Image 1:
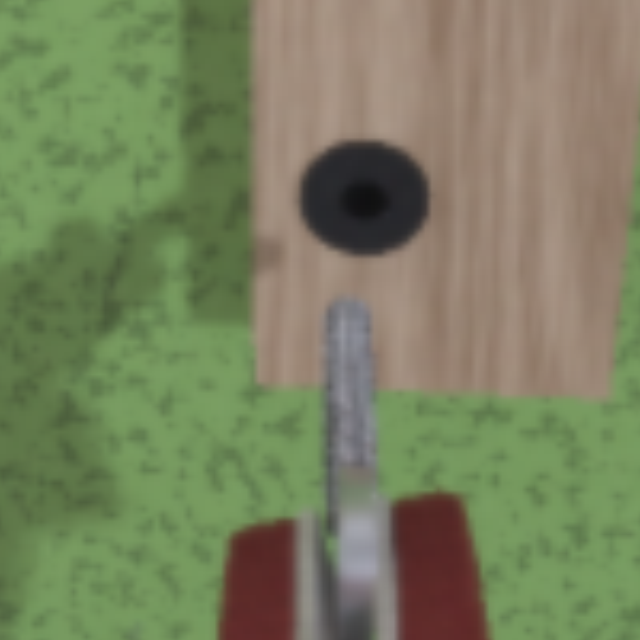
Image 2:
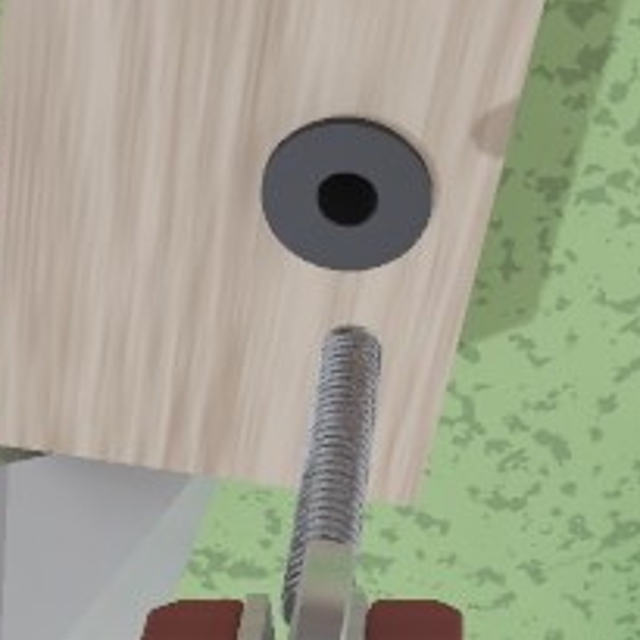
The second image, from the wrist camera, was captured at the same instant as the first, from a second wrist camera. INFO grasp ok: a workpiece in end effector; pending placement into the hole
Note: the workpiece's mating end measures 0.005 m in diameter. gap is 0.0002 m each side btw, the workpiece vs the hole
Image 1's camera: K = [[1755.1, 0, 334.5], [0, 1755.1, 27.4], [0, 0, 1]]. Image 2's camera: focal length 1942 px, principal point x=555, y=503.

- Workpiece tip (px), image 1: x=347, y=315
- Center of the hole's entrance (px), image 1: x=364, y=201
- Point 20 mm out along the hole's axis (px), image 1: x=359, y=305
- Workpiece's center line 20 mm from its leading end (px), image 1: x=350, y=442
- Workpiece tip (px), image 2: x=352, y=347
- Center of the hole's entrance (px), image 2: x=346, y=200
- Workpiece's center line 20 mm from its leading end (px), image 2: x=330, y=508
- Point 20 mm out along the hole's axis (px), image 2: x=339, y=329
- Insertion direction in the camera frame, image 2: [-0.05, -0.64, 0.77]
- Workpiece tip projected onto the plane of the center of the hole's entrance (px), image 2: x=359, y=204
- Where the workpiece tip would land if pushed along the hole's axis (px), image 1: x=354, y=200
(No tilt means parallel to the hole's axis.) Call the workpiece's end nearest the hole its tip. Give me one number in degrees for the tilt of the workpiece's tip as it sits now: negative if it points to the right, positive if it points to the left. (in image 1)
+3°
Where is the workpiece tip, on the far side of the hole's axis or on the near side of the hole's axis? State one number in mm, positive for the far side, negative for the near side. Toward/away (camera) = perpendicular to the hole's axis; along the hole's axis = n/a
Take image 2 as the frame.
0.3
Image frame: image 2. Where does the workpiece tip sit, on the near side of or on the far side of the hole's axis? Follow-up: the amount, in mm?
0.3 mm to the far side
